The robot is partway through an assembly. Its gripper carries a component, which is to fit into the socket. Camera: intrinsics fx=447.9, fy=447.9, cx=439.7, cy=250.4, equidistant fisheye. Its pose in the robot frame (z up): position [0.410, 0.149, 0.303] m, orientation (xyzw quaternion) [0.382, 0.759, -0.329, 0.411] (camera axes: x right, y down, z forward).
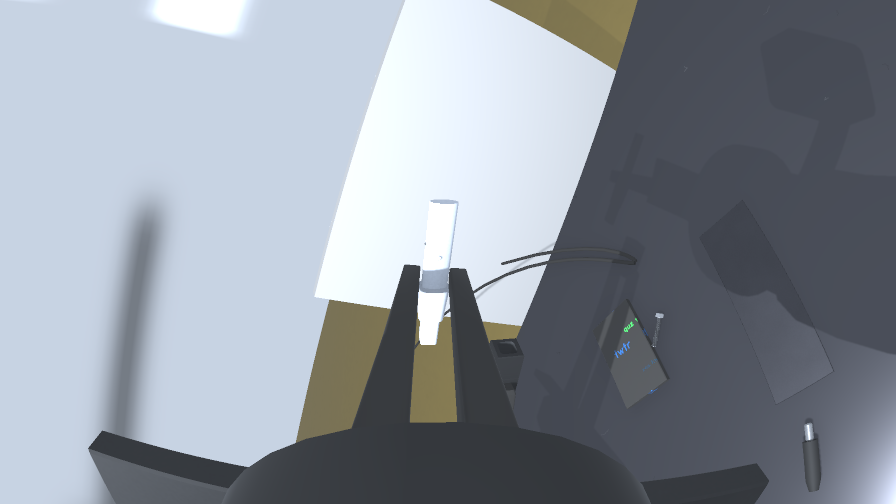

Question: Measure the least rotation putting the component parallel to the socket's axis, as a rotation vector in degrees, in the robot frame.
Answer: [0, 2, 1]
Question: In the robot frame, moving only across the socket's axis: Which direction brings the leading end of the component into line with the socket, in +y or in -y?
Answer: +y
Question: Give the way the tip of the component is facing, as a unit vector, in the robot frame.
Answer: [0.96, -0.03, -0.29]
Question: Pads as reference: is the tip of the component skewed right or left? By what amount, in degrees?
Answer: 1° left
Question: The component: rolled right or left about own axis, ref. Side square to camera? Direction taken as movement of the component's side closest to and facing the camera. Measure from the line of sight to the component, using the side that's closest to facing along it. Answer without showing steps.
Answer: right
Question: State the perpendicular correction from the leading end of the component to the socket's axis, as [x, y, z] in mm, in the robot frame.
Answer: [-10.6, 8.3, -31.5]
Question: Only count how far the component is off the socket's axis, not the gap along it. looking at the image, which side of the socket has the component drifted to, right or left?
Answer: left
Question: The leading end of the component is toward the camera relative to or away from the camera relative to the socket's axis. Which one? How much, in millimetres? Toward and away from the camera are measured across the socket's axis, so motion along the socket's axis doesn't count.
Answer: 7.3 mm toward
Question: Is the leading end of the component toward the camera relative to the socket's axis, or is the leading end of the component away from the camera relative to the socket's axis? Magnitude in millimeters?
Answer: 7.3 mm toward
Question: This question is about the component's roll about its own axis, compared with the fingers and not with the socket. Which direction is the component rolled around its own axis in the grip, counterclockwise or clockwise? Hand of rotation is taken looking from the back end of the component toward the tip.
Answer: counterclockwise
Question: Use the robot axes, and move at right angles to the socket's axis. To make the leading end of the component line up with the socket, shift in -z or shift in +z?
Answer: -z
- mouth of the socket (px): (507, 347)
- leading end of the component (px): (427, 339)
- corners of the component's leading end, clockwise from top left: (418, 334), (434, 334), (436, 345), (420, 345)
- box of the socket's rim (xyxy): [496, 341, 518, 354]
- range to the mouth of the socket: 19.3 cm
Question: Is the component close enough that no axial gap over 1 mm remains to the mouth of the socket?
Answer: no
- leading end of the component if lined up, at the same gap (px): (509, 339)
